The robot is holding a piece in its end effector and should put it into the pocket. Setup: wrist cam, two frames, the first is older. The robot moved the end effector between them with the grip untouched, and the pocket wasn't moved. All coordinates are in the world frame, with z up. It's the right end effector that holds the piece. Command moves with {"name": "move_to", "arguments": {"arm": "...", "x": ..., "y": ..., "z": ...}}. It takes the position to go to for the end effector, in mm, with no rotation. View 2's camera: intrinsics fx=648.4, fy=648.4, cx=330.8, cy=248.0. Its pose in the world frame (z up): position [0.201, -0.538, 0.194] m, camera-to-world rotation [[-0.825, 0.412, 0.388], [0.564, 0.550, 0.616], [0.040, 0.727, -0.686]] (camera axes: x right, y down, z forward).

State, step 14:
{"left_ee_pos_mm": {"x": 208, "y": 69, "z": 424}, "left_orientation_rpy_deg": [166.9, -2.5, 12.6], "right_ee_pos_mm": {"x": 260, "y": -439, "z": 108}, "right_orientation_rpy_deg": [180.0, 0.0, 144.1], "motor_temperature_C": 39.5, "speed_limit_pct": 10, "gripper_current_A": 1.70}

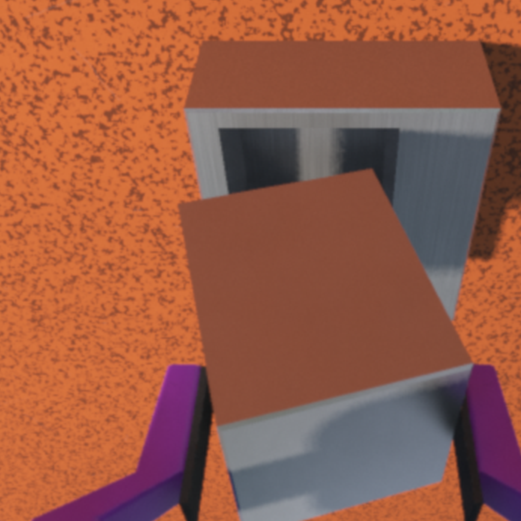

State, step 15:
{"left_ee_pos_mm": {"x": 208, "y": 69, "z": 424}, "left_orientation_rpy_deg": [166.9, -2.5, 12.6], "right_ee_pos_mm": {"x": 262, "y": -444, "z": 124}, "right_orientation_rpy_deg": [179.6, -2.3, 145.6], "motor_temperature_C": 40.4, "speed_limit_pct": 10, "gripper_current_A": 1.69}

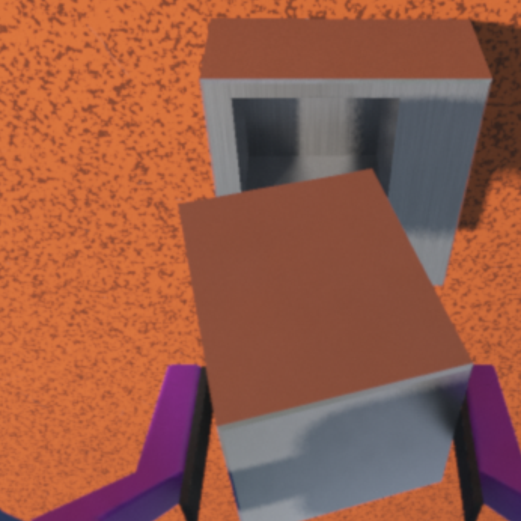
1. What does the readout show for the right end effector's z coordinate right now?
124
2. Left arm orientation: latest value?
[166.9, -2.5, 12.6]
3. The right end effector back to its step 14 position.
{"name": "move_to", "arguments": {"arm": "right", "x": 260, "y": -439, "z": 108}}
